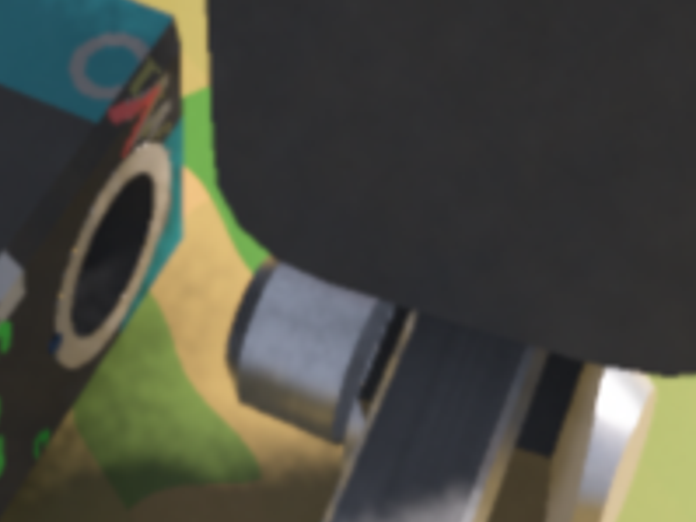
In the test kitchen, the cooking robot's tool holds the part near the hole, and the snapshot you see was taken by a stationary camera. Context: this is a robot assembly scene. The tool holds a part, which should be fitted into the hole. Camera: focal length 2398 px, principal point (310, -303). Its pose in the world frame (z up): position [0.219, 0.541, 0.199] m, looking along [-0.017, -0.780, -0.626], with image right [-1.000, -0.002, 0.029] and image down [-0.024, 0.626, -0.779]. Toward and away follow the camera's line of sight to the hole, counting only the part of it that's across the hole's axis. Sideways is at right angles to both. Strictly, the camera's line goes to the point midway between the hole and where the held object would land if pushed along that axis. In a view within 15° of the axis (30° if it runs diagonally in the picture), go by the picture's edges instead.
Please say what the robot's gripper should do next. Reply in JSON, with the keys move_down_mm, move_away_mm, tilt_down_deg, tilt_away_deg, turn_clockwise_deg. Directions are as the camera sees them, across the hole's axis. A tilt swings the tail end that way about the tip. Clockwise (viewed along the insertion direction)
{"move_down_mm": 0.0, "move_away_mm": 0.0, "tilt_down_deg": 0, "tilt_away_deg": 0, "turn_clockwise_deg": 0}

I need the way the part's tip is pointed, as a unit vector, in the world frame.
[0.90, -0.43, 0.00]

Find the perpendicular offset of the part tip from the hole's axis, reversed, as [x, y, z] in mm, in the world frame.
[0.0, 0.0, 0.0]

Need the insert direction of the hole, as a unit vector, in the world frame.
[0.90, -0.43, 0.00]
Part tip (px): (252, 312)
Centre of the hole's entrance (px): (113, 254)
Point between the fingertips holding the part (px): (556, 487)
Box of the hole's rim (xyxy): [70, 171, 155, 338]
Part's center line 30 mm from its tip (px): (562, 442)
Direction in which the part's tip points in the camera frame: [-0.90, -0.29, 0.32]
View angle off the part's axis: 75.0°
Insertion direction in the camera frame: [-0.90, -0.29, 0.32]
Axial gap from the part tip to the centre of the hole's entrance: 14 mm
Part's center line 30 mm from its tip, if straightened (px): (562, 441)
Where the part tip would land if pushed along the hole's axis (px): (113, 254)
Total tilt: 0.0°
